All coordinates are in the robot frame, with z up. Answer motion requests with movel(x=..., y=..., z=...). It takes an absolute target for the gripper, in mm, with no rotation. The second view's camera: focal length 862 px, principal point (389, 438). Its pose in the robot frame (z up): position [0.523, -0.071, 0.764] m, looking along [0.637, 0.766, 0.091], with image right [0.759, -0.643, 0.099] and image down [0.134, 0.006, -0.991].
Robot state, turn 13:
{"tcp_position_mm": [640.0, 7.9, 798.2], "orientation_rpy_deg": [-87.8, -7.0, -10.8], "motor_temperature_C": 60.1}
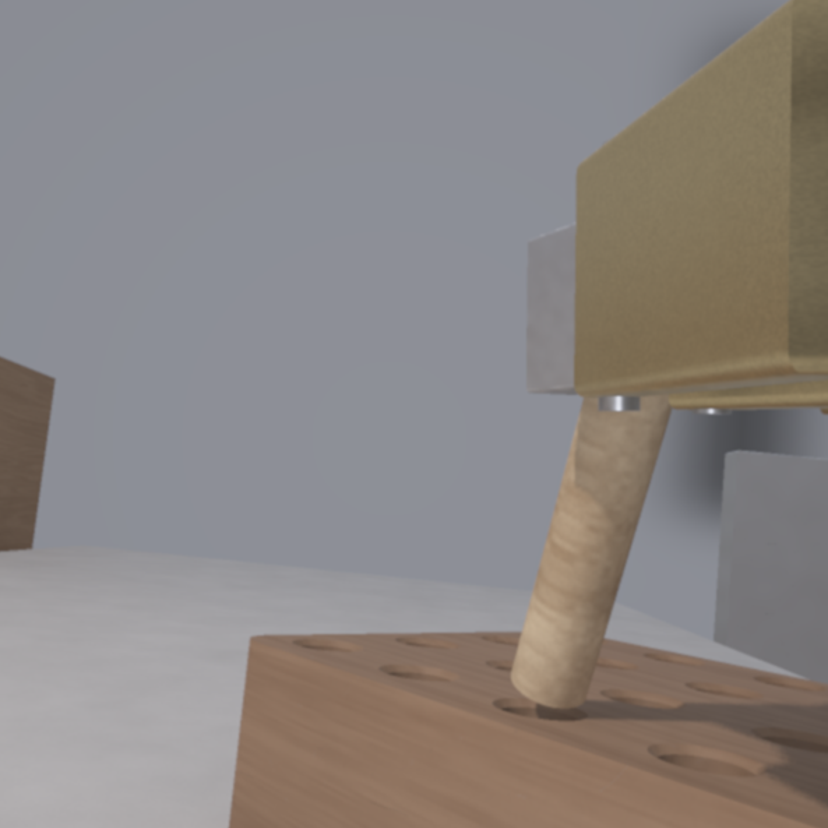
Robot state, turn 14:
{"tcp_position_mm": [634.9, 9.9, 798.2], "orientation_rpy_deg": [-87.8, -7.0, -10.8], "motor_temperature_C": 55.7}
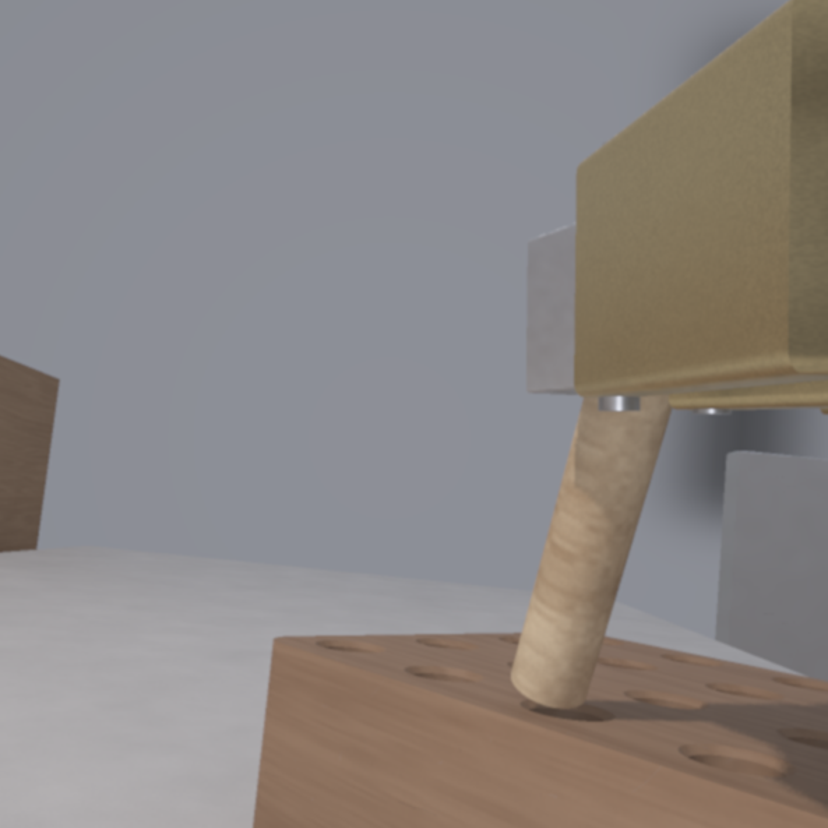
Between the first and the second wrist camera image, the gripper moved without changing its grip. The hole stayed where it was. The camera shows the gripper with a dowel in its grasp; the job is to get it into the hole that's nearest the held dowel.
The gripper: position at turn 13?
[640.0, 7.9, 798.2]
